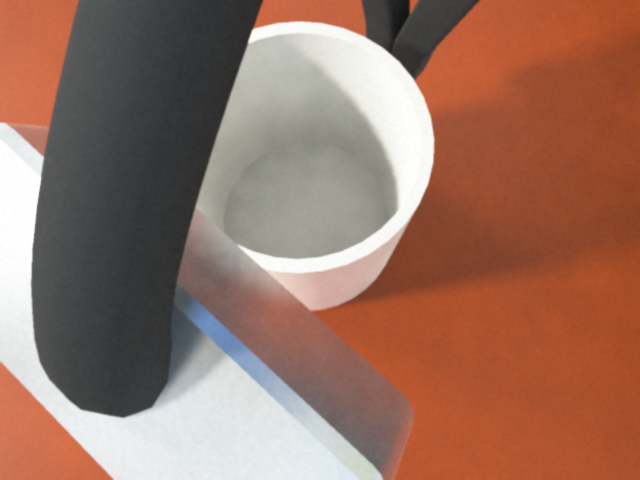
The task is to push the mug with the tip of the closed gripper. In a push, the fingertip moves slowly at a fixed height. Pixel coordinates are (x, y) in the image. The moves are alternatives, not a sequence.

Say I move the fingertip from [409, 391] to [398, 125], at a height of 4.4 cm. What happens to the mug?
It slides, and turns counterclockwise by about 50° (seen from above).

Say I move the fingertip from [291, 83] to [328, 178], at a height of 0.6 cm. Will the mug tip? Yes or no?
No

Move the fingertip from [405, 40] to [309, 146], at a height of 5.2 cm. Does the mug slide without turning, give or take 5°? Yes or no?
Yes

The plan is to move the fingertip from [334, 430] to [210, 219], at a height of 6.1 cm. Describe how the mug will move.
It slides, and turns clockwise by about 30° (seen from above).

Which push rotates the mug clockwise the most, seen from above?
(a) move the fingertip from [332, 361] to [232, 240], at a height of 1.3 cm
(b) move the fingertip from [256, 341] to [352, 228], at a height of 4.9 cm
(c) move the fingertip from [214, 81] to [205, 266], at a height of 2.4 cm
(a)
